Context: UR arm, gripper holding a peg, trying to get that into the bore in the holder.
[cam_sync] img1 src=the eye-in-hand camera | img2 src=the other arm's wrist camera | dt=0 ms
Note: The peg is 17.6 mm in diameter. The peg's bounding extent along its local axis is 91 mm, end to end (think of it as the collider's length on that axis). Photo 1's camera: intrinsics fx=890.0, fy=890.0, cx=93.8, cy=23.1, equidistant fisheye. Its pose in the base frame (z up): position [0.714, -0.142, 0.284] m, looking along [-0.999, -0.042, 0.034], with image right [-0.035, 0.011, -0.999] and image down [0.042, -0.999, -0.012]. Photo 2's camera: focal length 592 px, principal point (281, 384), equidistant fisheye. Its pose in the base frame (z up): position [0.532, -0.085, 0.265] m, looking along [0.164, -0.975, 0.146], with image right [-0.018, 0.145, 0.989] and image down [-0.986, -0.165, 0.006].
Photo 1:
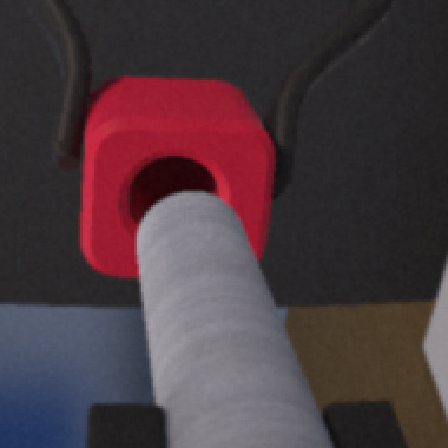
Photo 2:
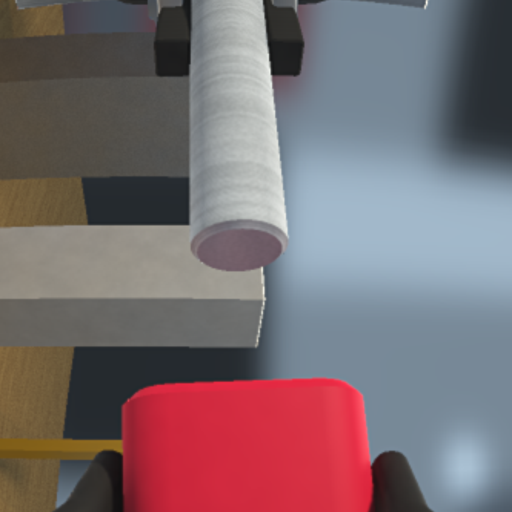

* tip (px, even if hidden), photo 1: (189, 238)
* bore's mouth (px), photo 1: (174, 202)
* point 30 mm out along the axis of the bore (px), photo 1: (189, 272)
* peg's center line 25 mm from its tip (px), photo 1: (208, 311)
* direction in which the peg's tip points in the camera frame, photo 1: [-0.01, -0.18, 0.98]
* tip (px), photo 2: (239, 251)
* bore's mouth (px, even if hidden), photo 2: (245, 408)
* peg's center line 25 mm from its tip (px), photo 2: (233, 145)
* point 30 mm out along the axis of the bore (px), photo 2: (237, 253)
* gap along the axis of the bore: 27.6 mm
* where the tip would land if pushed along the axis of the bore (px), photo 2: (248, 399)
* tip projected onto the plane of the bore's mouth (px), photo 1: (175, 178)
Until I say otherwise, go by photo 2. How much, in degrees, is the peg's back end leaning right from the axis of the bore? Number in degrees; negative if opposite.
0
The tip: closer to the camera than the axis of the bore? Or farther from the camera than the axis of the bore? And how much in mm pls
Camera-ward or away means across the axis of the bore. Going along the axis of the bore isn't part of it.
4.9 mm closer
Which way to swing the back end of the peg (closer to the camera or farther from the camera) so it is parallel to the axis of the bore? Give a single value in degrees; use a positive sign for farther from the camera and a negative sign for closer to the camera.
1
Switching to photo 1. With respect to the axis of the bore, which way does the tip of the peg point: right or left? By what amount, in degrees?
1 degree left
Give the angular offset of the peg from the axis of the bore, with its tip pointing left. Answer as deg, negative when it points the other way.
1
